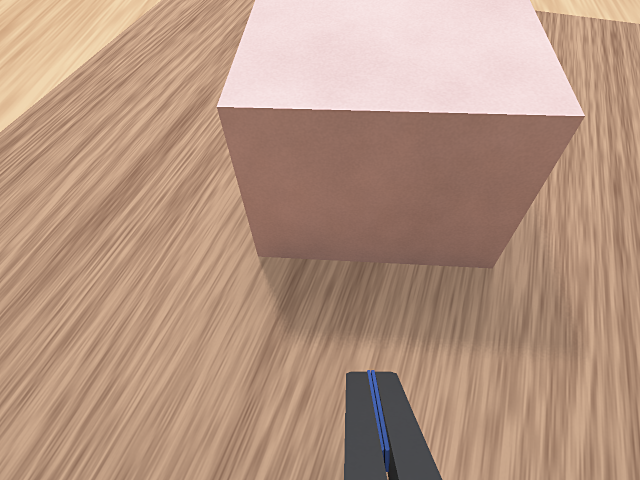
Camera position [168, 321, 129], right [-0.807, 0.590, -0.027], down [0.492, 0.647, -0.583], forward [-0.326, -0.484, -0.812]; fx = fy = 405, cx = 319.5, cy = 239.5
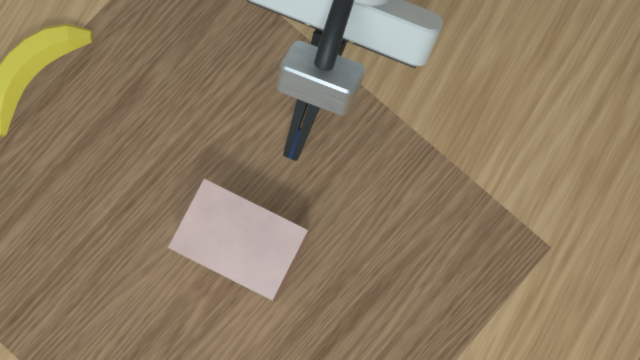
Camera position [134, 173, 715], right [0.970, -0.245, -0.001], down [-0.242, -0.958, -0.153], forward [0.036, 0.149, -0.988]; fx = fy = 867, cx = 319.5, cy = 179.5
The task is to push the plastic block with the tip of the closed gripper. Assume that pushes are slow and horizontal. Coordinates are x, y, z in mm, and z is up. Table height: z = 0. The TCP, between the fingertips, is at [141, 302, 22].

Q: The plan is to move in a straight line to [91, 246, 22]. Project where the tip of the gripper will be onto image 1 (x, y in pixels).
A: [377, 173]

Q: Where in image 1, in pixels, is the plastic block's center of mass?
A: [380, 140]

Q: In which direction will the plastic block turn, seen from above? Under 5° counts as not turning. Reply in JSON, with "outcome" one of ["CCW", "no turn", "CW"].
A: {"outcome": "no turn"}

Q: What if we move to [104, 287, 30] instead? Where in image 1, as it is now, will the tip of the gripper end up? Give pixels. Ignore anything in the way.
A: [436, 255]
